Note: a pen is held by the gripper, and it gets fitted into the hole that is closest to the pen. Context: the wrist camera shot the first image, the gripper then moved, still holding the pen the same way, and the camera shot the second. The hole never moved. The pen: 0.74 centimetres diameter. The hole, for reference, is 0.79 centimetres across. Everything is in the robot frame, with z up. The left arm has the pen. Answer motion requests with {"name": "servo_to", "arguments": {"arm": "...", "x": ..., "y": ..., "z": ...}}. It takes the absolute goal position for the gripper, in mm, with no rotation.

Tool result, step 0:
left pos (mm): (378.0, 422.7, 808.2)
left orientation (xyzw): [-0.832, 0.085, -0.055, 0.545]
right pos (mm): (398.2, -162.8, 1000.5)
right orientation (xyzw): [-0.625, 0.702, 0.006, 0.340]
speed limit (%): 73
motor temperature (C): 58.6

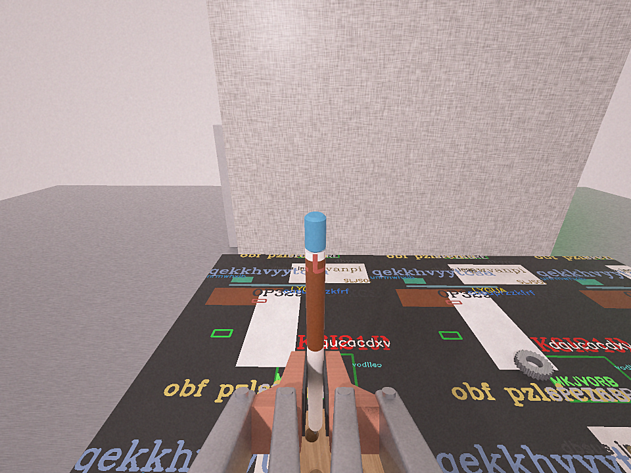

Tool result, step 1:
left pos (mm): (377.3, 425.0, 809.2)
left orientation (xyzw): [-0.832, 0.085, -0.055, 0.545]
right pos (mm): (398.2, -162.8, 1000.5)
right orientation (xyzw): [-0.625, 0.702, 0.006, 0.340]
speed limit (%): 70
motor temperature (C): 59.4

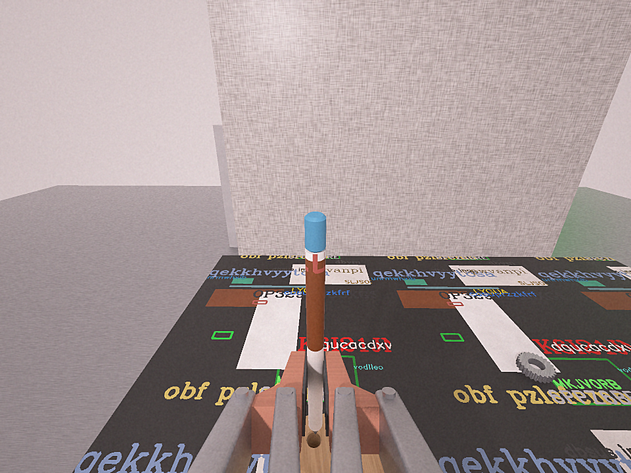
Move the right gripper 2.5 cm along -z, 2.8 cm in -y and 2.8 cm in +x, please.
{"name": "servo_to", "arguments": {"arm": "right", "x": 426.2, "y": -190.8, "z": 975.5}}
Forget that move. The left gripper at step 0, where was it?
(378.0, 422.7, 808.2)
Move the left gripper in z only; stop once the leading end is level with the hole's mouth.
{"name": "servo_to", "arguments": {"arm": "left", "x": 377.3, "y": 425.0, "z": 808.0}}
